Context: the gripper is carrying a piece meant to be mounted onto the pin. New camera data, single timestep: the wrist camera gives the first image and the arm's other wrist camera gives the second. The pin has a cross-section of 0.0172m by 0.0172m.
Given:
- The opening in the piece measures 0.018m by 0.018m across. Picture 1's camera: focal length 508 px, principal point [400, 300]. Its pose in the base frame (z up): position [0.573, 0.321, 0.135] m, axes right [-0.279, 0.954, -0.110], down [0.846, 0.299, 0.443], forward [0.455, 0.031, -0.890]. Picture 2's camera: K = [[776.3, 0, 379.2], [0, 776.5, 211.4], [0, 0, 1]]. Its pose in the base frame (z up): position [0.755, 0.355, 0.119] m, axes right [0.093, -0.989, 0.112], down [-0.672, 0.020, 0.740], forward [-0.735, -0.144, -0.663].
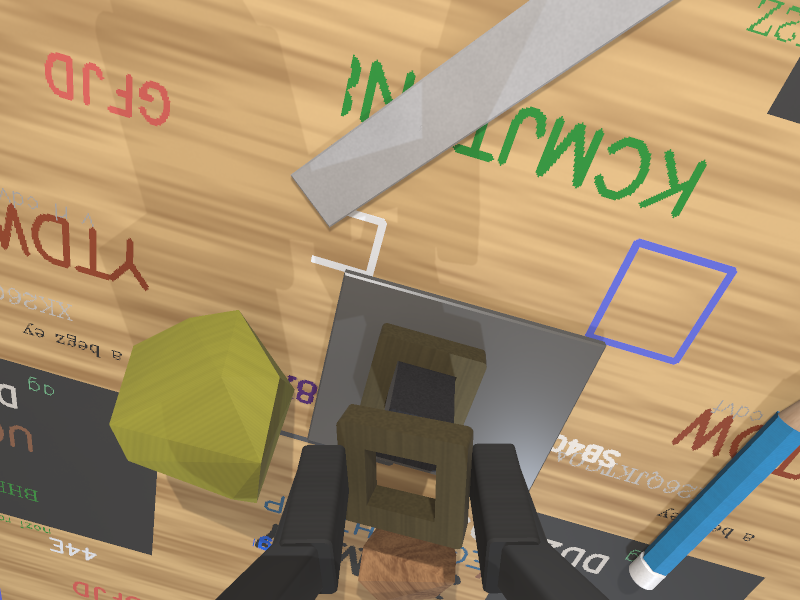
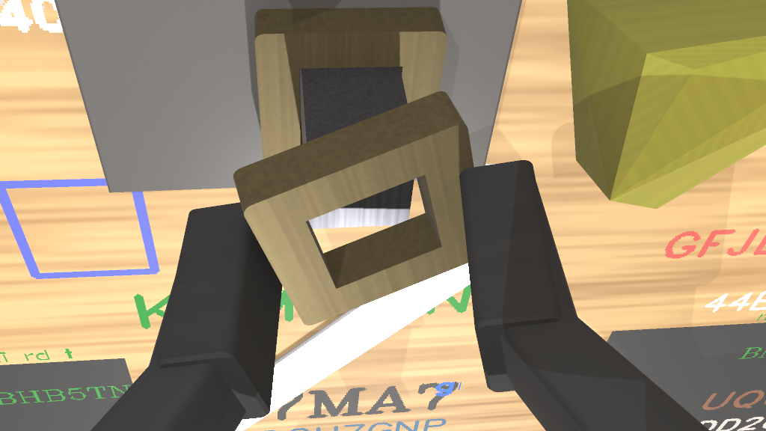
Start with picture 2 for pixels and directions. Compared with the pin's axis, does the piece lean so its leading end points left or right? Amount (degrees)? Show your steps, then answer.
Leading end at [363, 199]
10 mm back along its center line: [383, 247]
If it were straight, that would be at [369, 249]
The difference has a component of 14.1 px right
At about 6.82 px/mm, that's 14.1 / 6.82 = 2.1 mm
Its tail end leans asin(2.1 / 10) = 12° that way, so its leading end points left
So: Left, 12 degrees
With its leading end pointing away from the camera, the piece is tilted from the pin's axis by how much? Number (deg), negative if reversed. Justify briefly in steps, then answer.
Leading end at [363, 199]
10 mm back along its center line: [383, 247]
If it were straight, that would be at [369, 249]
The difference has a component of 1.0 px away from the camera
At about 4.29 px/mm, that's 1.0 / 4.29 = 0.2 mm
Its tail end leans asin(0.2 / 10) = 1° that way, so its leading end points toward the camera
So: -1
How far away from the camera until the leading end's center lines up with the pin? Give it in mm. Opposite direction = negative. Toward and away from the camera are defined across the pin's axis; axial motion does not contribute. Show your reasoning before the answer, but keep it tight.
Picture 2: leading end at [363, 199], pin at [360, 192]
Picture 1: leading end at [408, 465], pin at [413, 441]
Let g be the gap along the axis, d the offset away from picture 2's camera, and s the offset to the right in picture 2
s ≈ 0.2 mm
In picture 2 it looks 1.2 mm out along the axis: 0.73 g + 0.68 d = 1.2
In picture 1 it looks 6.2 mm out along the axis: 0.67 g - 0.74 d - 0.02 s = 6.2
Solving: g = 5.1 mm, d = -3.7 mm
So: +3.7
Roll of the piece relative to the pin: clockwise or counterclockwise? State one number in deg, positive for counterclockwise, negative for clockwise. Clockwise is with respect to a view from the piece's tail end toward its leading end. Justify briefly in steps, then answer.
Across its leading end, its midline runs from [265, 237] to [459, 161]
Matched to the pin, that would run from [260, 220] to [458, 180]
So it's rolled about 15° counterclockwise
So: +15
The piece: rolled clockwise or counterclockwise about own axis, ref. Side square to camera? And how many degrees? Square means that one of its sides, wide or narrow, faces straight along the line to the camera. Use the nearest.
Clockwise, 3 degrees
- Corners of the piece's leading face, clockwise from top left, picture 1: [348, 402], [474, 426], [467, 527], [353, 498]
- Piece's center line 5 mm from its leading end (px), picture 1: [402, 479]
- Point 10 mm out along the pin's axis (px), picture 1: [409, 469]
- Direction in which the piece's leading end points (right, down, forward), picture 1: [0.31, -0.38, 0.87]
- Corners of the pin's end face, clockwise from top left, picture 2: [307, 156], [417, 152], [408, 224], [308, 229]
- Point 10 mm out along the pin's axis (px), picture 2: [366, 239]
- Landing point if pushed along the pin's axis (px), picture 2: [359, 176]
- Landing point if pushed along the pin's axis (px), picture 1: [410, 451]
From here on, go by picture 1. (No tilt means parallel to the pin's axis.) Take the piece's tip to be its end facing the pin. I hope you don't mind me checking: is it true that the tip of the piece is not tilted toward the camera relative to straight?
Yes
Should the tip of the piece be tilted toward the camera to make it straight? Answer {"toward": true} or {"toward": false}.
{"toward": true}
